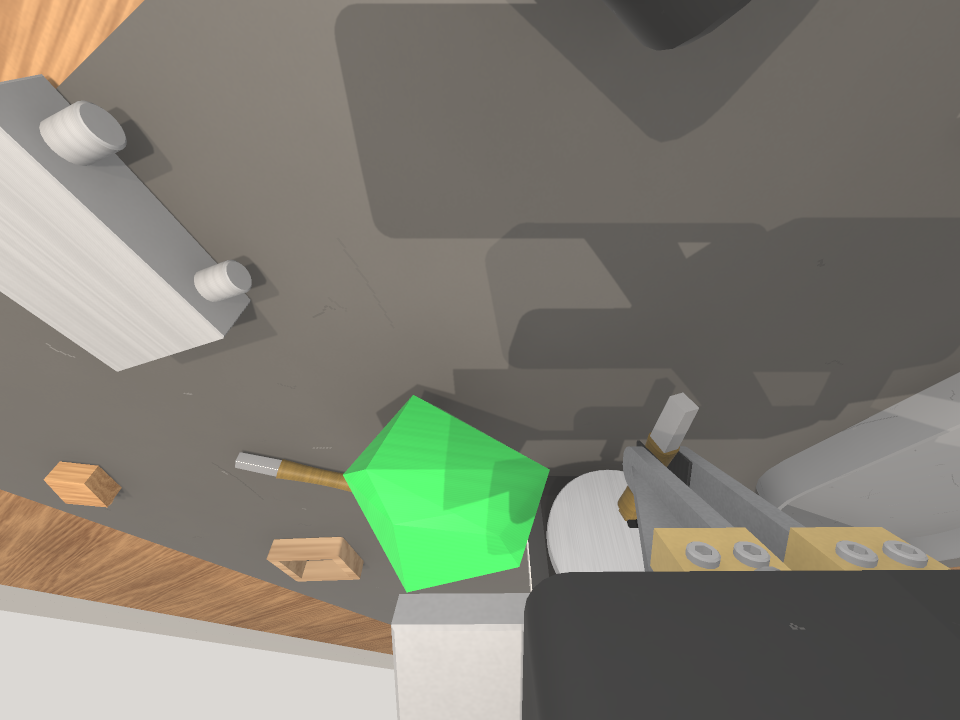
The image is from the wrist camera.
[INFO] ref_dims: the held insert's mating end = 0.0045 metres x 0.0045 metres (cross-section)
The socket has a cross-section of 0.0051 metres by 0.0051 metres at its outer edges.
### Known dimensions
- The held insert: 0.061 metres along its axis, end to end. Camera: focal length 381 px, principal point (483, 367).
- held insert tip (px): (626, 513)
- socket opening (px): (633, 521)
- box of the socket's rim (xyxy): [625, 514, 641, 527]
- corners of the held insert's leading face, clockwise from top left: (617, 510), (628, 506), (635, 517), (625, 521)
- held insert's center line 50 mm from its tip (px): (671, 427)
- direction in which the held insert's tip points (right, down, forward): [0.00, 0.74, 0.67]
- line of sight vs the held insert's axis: 33°
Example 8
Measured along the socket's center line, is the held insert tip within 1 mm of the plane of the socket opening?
no
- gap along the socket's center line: 0.0116 m
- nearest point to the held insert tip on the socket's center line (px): (641, 507)
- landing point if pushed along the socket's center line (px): (618, 527)
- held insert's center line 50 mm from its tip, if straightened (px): (674, 434)
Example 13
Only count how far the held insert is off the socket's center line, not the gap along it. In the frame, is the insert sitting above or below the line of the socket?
Below
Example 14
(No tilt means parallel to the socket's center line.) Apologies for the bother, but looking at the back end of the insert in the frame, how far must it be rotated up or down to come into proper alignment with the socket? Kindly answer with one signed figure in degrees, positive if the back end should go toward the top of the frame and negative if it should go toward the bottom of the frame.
-3°
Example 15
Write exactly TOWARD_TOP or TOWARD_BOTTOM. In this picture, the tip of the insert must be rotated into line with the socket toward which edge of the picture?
TOWARD_TOP
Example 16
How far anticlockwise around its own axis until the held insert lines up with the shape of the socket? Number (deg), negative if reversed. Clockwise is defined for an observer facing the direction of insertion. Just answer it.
-19
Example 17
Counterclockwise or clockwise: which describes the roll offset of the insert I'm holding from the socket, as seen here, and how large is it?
Counterclockwise, 19°.
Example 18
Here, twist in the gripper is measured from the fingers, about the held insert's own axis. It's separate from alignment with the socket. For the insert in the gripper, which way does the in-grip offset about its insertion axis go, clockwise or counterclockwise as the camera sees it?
counterclockwise
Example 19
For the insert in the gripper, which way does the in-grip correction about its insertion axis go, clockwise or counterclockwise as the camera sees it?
clockwise
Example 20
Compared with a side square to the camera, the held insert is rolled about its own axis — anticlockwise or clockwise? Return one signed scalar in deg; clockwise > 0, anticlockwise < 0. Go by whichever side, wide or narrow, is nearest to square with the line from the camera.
+34
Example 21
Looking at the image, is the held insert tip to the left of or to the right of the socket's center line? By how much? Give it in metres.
left, 0.0063 m
